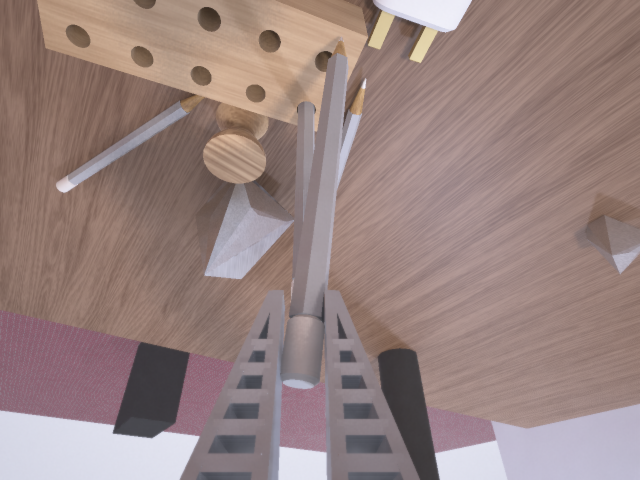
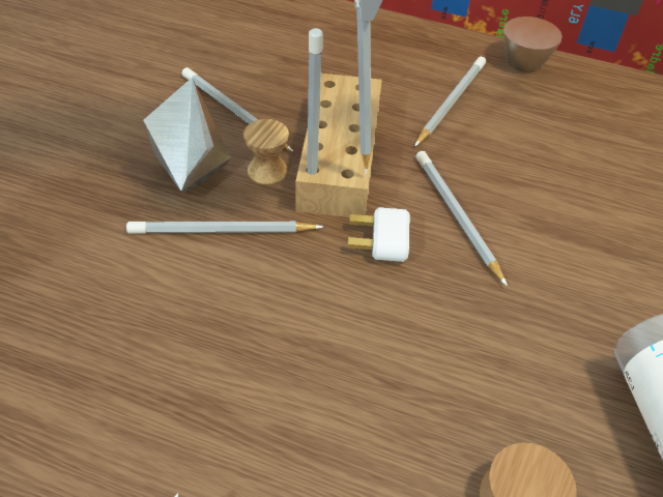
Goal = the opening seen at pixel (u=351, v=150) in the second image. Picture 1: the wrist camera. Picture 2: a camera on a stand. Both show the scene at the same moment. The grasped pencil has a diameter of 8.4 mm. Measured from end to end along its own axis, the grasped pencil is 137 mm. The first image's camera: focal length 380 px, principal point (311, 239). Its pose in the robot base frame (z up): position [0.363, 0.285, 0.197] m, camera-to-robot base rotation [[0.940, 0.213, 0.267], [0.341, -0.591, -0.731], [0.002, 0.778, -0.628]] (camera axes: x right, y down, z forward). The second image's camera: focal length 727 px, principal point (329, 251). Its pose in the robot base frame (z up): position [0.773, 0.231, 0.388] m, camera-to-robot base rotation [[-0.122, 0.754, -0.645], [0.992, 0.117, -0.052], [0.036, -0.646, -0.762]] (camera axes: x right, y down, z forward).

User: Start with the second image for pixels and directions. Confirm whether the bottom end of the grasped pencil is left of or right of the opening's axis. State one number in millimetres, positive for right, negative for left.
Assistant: 12.3
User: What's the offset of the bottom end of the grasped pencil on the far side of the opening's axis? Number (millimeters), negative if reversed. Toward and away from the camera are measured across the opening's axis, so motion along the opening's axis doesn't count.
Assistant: -27.4
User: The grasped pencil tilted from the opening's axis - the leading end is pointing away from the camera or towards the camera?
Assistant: towards
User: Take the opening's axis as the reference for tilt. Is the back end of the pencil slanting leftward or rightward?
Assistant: It slants leftward.
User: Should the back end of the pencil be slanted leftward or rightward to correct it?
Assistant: It should be slanted rightward.
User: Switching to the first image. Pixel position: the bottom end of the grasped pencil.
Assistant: (341, 37)
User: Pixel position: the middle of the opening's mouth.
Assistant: (269, 41)
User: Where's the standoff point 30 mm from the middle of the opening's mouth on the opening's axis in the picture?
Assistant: (264, 77)
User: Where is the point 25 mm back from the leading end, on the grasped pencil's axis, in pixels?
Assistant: (337, 71)
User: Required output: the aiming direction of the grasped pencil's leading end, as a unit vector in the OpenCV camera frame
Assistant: [0.11, -0.81, 0.57]
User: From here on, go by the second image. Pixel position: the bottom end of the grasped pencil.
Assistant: (366, 173)
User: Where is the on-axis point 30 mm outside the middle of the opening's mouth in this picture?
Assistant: (353, 118)
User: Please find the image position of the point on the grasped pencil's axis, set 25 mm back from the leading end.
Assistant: (365, 144)
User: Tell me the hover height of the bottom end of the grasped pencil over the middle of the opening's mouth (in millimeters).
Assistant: 4.0 mm
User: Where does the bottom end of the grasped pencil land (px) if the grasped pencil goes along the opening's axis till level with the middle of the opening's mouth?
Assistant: (365, 177)
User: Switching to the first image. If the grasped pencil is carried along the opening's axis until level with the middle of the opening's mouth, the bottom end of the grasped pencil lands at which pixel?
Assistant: (341, 33)
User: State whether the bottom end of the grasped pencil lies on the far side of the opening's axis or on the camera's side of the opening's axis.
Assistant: camera's side
